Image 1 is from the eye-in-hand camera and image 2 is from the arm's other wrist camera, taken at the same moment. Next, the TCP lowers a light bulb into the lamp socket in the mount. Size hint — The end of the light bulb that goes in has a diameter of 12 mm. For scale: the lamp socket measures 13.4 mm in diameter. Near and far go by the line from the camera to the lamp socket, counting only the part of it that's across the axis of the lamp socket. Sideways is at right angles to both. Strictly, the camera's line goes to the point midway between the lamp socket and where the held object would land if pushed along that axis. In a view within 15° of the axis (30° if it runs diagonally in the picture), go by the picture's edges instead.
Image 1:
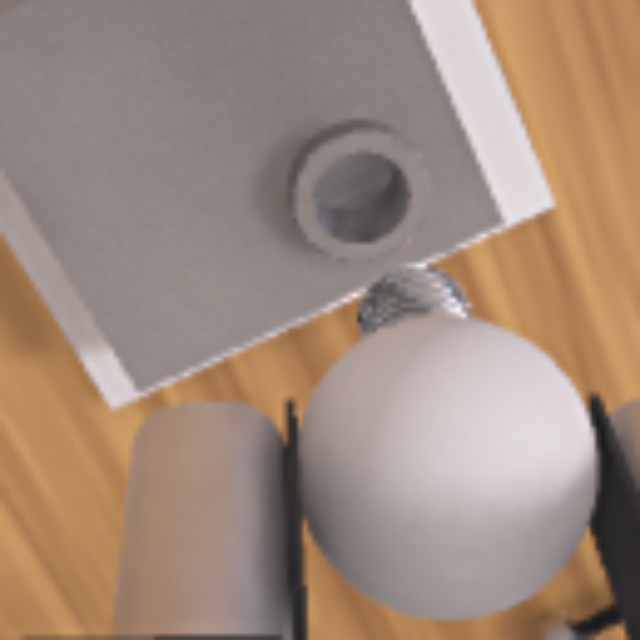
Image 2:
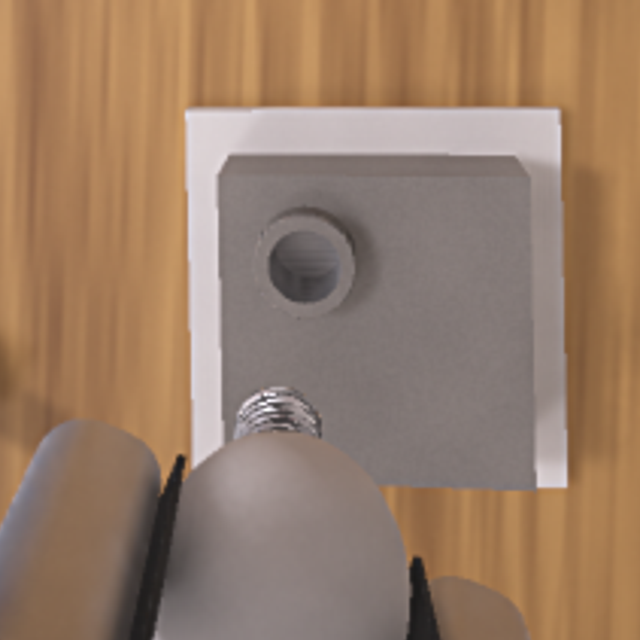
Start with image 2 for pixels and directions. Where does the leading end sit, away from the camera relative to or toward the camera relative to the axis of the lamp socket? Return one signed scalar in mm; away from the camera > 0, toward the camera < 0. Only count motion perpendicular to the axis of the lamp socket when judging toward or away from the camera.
5.3
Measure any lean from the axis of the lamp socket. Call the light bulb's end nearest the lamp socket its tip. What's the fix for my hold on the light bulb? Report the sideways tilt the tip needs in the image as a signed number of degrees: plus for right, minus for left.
5°
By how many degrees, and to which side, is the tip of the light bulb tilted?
5° to the left
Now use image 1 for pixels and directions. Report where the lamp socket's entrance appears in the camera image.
[361, 198]
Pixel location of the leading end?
[411, 311]
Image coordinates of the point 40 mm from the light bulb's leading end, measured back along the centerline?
[463, 557]
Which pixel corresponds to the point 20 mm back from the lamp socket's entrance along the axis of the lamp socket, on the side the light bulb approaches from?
[387, 263]
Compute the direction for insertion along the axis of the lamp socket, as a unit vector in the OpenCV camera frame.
[-0.10, -0.44, 0.89]
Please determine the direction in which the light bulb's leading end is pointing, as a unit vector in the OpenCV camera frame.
[-0.01, -0.48, 0.88]
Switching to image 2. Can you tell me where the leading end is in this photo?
[278, 428]
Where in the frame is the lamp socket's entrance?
[304, 267]
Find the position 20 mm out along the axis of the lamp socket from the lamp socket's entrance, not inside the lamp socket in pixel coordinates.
[296, 315]
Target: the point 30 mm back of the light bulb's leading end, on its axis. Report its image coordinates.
[278, 600]
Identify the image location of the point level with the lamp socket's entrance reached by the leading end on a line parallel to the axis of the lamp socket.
[300, 295]
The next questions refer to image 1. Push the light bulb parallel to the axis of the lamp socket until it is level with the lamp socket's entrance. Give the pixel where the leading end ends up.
[351, 164]
